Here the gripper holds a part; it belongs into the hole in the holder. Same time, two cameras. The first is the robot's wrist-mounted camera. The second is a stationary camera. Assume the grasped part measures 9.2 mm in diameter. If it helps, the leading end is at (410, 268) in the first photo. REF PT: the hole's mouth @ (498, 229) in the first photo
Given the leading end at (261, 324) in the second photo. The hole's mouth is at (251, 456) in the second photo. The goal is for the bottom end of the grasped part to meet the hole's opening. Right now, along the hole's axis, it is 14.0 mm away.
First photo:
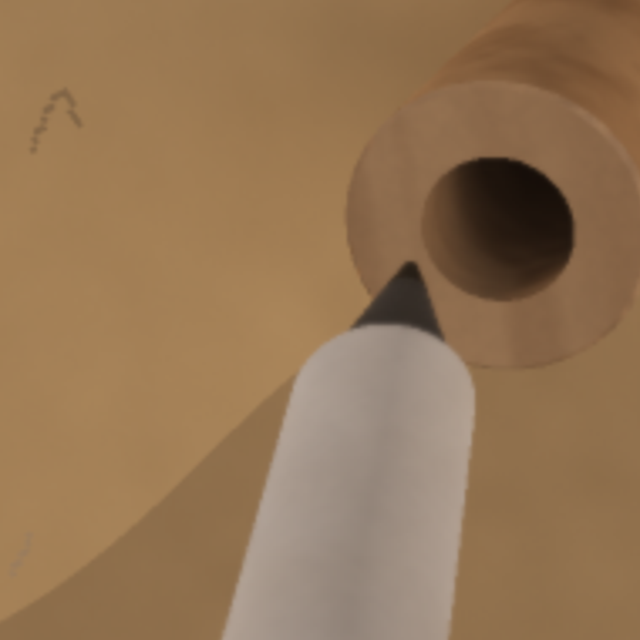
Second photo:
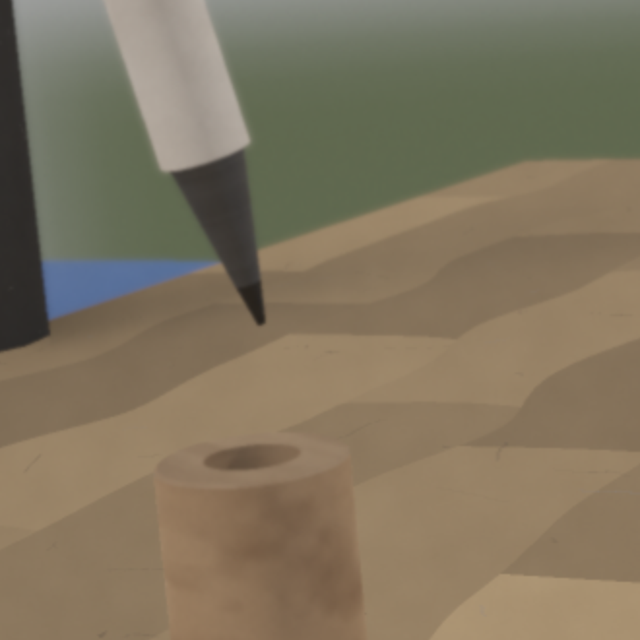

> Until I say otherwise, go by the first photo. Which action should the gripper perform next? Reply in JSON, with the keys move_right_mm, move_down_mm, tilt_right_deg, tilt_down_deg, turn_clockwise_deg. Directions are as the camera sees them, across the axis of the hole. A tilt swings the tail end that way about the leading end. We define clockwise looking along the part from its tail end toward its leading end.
{"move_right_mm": 1.2, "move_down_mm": 2.8, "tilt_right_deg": -13, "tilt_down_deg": -2, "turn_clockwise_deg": 0}
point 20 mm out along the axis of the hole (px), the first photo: (401, 352)
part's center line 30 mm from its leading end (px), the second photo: (167, 39)
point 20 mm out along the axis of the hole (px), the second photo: (232, 264)
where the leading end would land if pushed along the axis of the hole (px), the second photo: (274, 459)
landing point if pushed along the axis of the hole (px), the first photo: (477, 189)

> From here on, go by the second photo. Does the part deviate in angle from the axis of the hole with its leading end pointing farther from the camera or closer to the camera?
farther

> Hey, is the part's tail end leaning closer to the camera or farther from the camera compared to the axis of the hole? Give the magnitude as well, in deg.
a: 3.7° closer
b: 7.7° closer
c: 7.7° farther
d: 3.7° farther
a

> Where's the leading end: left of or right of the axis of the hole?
right

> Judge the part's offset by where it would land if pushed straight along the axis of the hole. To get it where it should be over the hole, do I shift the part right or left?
left
